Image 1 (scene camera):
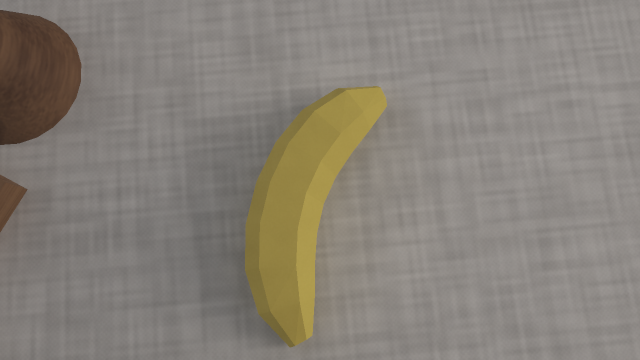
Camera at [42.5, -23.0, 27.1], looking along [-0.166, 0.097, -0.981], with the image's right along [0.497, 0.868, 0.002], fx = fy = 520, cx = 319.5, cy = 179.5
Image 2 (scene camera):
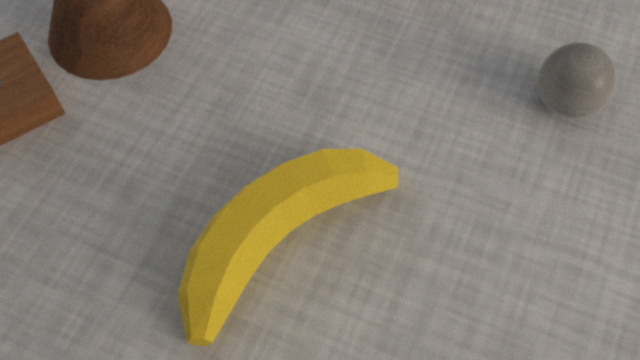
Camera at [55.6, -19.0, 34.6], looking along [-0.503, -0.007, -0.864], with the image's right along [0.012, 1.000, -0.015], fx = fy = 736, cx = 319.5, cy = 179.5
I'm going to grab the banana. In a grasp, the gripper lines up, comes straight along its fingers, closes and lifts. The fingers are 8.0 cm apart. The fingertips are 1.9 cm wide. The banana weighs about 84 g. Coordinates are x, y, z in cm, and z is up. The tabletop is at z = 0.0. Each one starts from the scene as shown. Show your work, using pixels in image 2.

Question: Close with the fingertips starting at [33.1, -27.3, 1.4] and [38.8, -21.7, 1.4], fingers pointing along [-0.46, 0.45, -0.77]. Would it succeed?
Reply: Open fingertips: [172, 132] and [274, 223]
Their height above the table: 1.4 cm
Way in: a finger hits the banana at [232, 246].
Answer: No.

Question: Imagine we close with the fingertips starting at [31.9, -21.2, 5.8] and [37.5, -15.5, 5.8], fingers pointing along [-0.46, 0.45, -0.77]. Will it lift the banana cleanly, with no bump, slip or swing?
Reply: Open fingertips: [280, 60] and [401, 153]
Their height above the table: 5.8 cm
Way in: clear.
Between the pads: nothing. They close 3.3 cm to the side of it.
Answer: No.

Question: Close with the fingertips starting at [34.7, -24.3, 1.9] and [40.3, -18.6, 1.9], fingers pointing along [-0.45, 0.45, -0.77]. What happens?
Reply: Open fingertips: [225, 151] and [335, 246]
Their height above the table: 1.9 cm
Way in: clear.
The fingers overlap it by 2.4 cm from their tips.
Width at the pads: 3.5 cm
Once gripped, the pads press on it about 5° from head-on.
Weight: about 84 g
Center of mass: [274, 218]
The pads can hold that.
Answer: It's held firmly, and lifts cleanly.

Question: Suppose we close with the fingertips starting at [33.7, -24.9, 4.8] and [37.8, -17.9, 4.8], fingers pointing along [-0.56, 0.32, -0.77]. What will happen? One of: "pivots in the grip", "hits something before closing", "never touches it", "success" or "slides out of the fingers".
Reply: Open fingertips: [207, 103] and [348, 169]
Their height above the table: 4.8 cm
Way in: clear.
Between the pads: nothing. They close 1.6 cm short of it.
Answer: never touches it

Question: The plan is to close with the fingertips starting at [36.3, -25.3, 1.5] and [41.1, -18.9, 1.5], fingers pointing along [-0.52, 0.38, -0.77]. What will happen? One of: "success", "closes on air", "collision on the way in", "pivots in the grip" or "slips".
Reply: Open fingertips: [204, 182] and [329, 264]
Their height above the table: 1.5 cm
Way in: clear.
The fingers overlap it by 2.8 cm from their tips.
Width at the pads: 3.6 cm
Once gripped, the pads press on it about 5° from head-on.
Weight: about 84 g
Center of mass: [274, 218]
The pads can hold that.
Answer: success
